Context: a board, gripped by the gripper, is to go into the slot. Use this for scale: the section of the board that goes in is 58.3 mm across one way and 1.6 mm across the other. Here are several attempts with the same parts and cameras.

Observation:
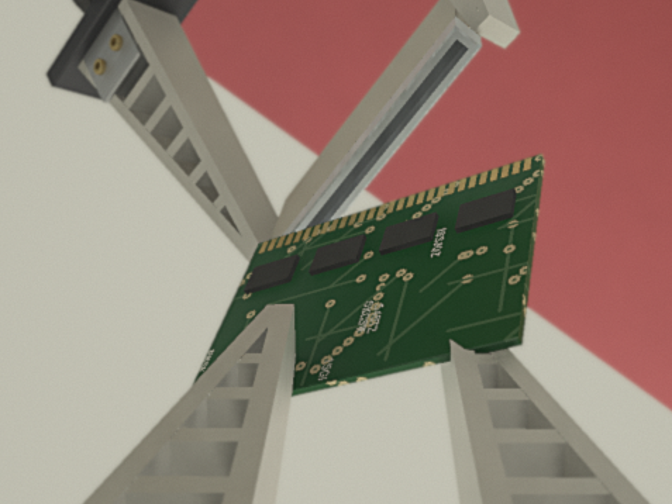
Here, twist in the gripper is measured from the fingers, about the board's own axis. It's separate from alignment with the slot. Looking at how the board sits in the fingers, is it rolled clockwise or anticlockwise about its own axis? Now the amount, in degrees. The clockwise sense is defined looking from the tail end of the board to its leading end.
28 degrees anticlockwise
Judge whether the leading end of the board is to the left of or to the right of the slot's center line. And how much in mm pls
7 mm right
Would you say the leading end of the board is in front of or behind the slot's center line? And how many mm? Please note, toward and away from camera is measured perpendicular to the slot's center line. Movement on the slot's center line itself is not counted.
3 mm behind
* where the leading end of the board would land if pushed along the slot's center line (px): (393, 191)
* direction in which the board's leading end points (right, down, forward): [0.20, -0.67, 0.72]

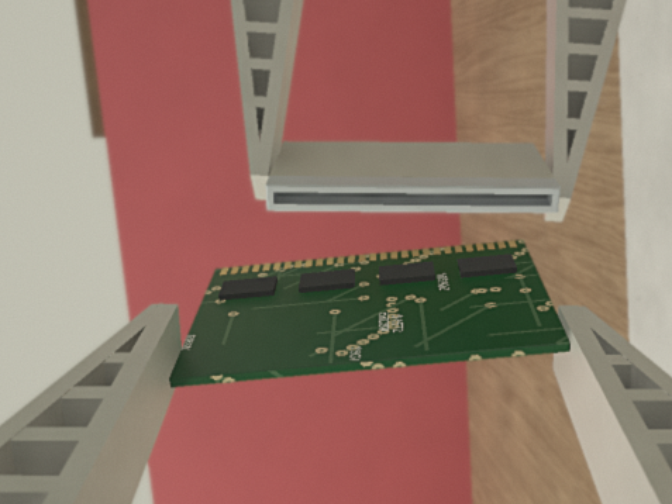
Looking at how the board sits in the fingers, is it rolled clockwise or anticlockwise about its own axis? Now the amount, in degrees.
6 degrees anticlockwise
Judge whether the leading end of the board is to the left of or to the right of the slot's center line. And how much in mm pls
9 mm left
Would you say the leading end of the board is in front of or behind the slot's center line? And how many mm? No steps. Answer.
3 mm behind
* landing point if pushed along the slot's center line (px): (370, 214)
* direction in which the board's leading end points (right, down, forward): [0.00, -0.40, 0.92]

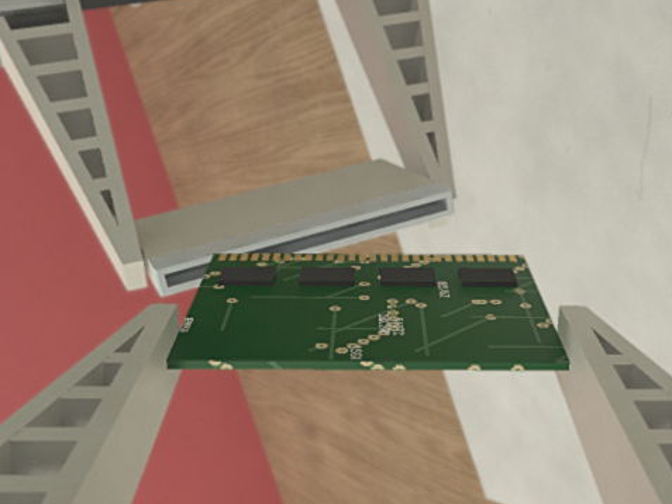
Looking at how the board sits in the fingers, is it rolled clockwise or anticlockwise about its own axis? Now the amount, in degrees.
0 degrees
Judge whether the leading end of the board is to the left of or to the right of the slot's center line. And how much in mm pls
7 mm right
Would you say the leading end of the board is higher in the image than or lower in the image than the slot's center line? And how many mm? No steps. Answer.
1 mm lower
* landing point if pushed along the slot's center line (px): (345, 241)
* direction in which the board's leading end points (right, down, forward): [0.00, -0.40, 0.92]

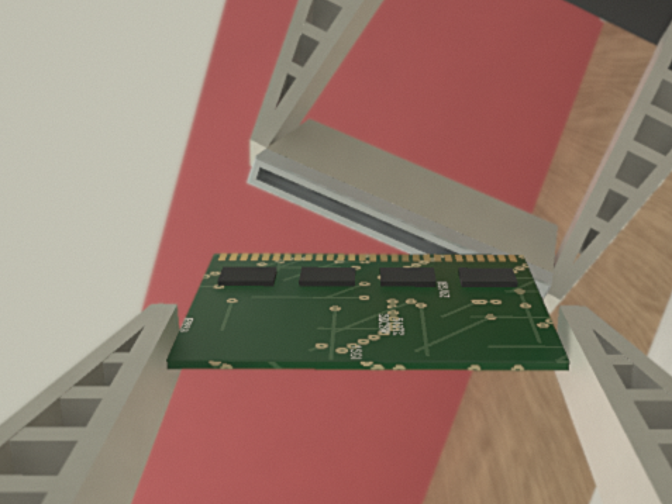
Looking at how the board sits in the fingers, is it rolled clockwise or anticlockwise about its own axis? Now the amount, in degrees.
0 degrees
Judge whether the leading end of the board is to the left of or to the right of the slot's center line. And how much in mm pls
4 mm left
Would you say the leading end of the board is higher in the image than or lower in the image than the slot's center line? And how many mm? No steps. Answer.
3 mm lower
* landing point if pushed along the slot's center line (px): (376, 245)
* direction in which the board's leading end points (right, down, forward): [0.00, -0.40, 0.92]

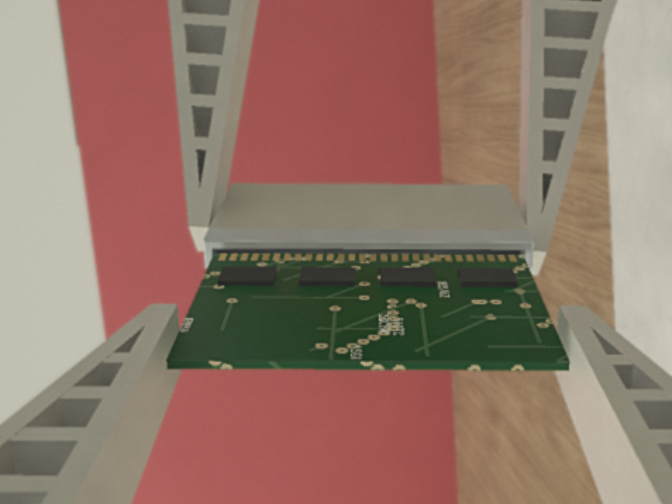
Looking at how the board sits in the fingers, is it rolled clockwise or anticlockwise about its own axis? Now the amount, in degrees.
0 degrees
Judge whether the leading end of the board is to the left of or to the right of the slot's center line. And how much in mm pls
0 mm
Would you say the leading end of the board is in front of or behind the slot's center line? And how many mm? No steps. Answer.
0 mm
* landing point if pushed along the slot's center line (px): (368, 255)
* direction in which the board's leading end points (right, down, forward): [0.00, -0.40, 0.92]

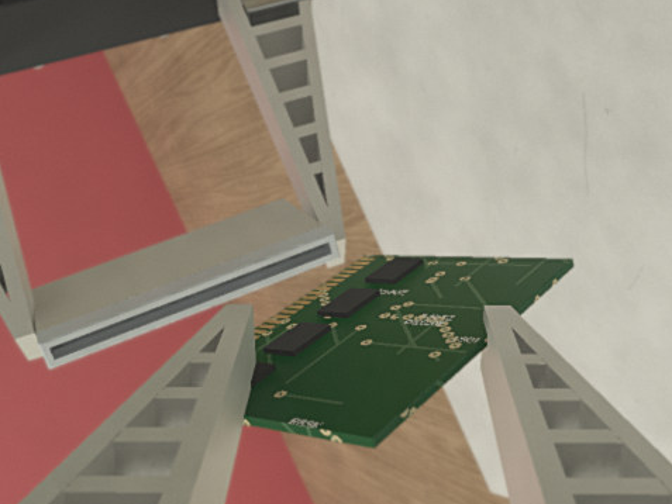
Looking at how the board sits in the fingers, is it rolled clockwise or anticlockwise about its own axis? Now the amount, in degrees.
22 degrees anticlockwise
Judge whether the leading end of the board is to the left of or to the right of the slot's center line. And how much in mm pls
8 mm right
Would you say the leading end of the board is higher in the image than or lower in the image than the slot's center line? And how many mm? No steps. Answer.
2 mm higher
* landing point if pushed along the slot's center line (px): (236, 283)
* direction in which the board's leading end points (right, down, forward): [-0.78, -0.06, 0.62]

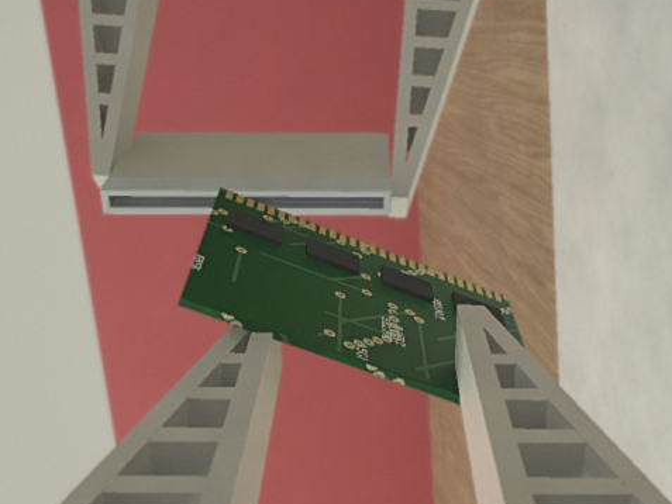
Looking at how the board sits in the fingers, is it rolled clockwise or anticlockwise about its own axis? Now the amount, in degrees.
23 degrees clockwise
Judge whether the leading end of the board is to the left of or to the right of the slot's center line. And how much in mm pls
25 mm right
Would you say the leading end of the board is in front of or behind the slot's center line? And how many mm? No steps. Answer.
7 mm in front
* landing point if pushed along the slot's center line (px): (367, 191)
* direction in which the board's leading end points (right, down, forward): [-0.02, -0.46, 0.89]

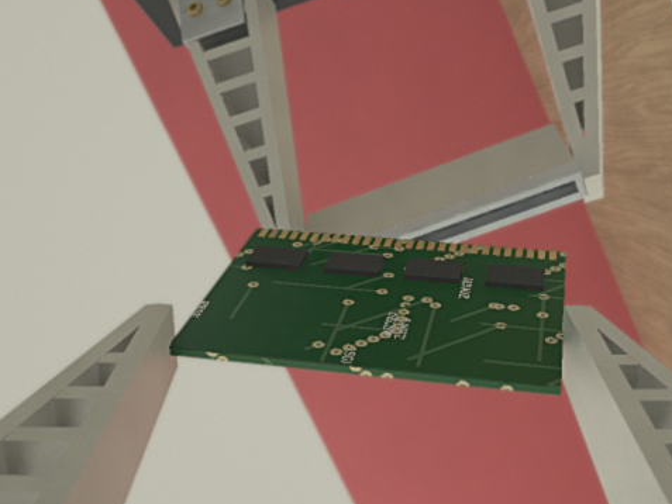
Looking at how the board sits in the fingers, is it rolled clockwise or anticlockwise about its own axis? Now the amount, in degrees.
1 degree anticlockwise
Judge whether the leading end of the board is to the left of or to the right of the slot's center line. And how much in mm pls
6 mm left
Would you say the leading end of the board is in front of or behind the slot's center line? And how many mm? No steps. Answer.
5 mm in front
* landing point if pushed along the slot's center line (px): (407, 215)
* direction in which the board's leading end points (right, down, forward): [0.19, -0.48, 0.86]
